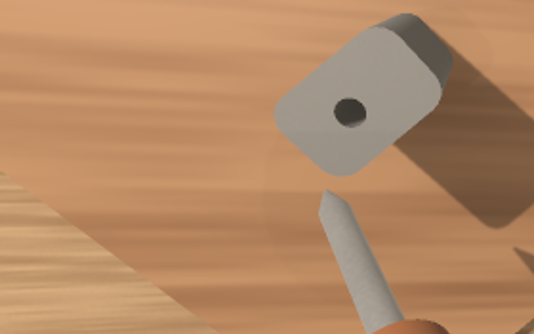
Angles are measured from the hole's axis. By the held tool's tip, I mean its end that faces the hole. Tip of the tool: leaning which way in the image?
Left

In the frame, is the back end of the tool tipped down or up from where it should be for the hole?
down

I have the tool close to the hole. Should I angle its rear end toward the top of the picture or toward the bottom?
Top

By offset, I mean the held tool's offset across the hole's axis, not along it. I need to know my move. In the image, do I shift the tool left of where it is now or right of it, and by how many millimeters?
Right of it, 3.7 mm

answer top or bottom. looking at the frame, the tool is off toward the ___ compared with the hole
bottom

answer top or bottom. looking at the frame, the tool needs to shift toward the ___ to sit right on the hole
top

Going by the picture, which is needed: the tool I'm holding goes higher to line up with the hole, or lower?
higher
